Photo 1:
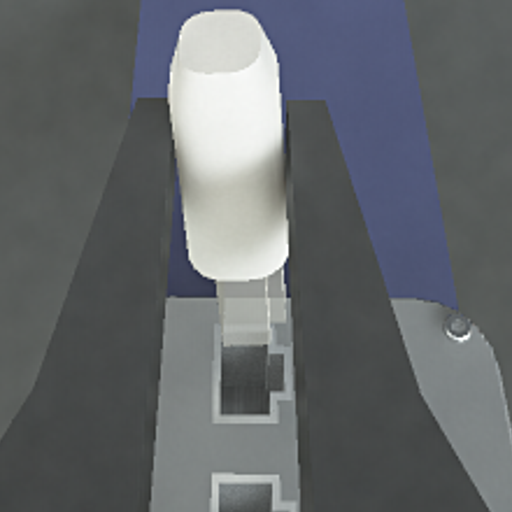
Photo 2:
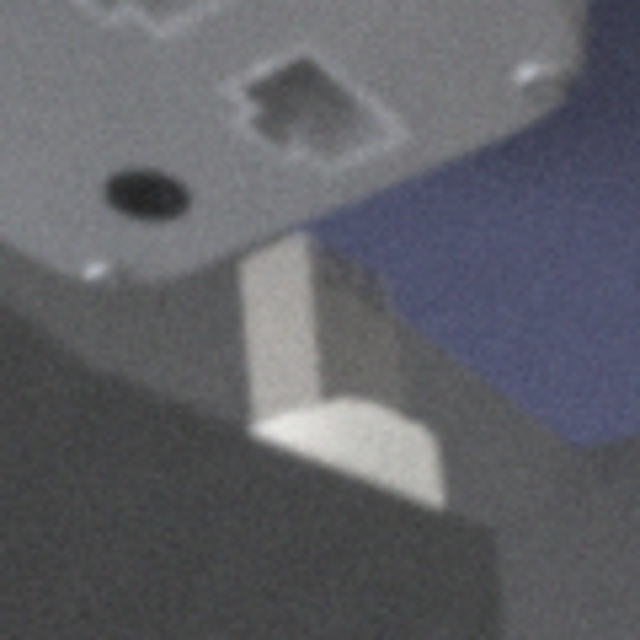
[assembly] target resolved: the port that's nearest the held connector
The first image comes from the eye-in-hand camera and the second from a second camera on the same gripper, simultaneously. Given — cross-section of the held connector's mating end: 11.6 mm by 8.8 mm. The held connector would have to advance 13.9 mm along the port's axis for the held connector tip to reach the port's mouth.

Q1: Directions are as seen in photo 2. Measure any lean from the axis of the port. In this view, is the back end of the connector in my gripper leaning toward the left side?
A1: No
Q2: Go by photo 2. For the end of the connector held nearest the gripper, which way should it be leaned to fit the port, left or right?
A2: left
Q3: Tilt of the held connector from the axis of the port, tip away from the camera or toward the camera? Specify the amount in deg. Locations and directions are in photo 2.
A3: 1.6° toward
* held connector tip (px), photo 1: (247, 309)
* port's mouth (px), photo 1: (244, 372)
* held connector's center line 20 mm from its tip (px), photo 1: (236, 206)
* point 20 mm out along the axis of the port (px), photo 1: (247, 291)
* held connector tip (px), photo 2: (317, 269)
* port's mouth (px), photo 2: (319, 112)
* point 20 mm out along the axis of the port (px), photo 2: (305, 332)
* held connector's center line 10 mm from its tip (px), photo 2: (328, 384)
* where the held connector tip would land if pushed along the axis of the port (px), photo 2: (327, 120)
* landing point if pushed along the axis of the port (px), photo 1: (245, 364)
